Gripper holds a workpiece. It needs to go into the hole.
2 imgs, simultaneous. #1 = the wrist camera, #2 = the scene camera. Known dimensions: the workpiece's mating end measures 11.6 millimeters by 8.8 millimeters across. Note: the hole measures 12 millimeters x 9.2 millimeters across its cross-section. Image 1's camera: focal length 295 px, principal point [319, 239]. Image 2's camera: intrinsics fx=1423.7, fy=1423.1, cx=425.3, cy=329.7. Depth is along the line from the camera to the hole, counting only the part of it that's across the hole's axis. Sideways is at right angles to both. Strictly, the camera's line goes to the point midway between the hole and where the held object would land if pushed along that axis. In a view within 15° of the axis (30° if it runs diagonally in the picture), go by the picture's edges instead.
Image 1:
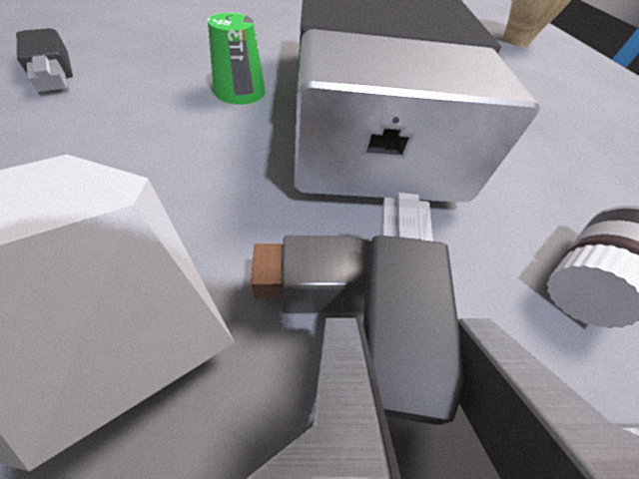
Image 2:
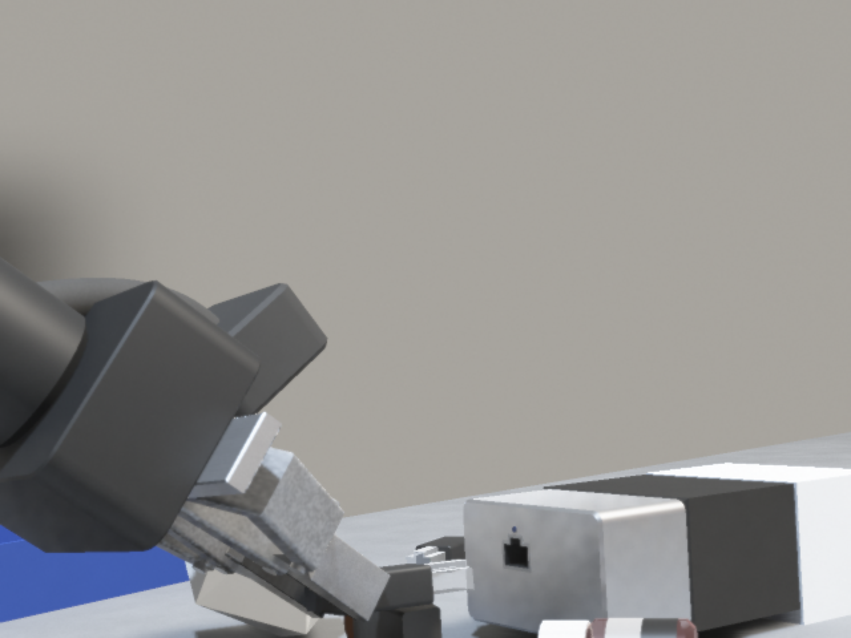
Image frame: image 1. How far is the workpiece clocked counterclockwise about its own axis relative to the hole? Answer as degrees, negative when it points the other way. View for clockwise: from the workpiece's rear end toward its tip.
5
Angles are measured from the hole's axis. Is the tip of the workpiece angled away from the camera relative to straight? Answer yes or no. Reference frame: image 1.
yes
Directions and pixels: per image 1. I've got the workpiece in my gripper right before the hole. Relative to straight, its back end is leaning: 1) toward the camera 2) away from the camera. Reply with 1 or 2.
1
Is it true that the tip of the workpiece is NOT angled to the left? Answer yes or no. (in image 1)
yes
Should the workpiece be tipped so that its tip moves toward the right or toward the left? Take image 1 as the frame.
Its tip should move toward the left.
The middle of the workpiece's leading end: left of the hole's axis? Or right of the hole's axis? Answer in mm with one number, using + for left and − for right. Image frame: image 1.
-0.5
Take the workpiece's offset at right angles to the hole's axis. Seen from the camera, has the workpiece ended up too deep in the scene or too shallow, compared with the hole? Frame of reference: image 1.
Too deep
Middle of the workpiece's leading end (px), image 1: [403, 207]
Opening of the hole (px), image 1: [387, 144]
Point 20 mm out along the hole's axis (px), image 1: [398, 190]
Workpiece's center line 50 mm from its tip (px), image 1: [409, 414]
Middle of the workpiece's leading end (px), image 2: [464, 577]
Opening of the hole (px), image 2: [516, 556]
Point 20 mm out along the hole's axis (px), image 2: [466, 563]
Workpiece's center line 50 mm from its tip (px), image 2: [314, 597]
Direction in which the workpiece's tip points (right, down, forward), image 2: [0.90, -0.04, 0.44]
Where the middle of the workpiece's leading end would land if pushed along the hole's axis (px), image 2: [521, 568]
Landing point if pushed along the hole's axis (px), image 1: [391, 155]
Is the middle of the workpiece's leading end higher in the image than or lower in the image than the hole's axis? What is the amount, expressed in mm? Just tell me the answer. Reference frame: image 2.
Lower, 4.1 mm
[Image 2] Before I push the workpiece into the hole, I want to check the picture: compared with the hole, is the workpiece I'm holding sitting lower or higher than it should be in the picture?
lower
